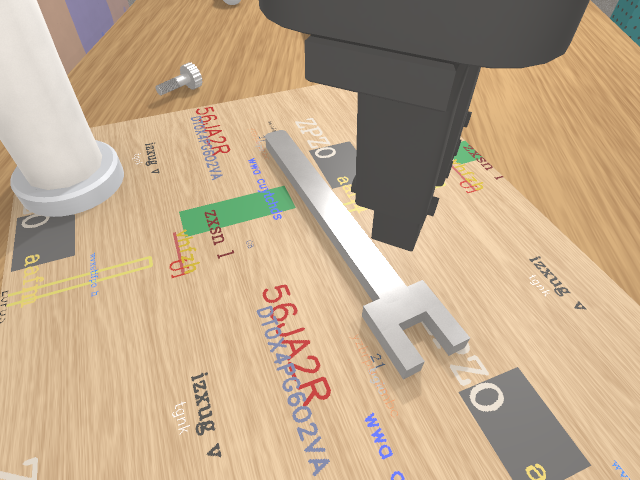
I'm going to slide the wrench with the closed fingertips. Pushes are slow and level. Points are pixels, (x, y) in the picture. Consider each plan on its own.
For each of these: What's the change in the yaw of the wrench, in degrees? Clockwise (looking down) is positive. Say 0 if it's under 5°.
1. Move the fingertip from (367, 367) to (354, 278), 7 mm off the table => 0
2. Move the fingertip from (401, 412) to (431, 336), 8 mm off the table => -11
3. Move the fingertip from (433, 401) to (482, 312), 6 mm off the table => -16
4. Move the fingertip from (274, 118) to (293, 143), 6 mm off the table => 0
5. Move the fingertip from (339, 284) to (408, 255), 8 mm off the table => -22
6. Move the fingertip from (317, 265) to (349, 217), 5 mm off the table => 0
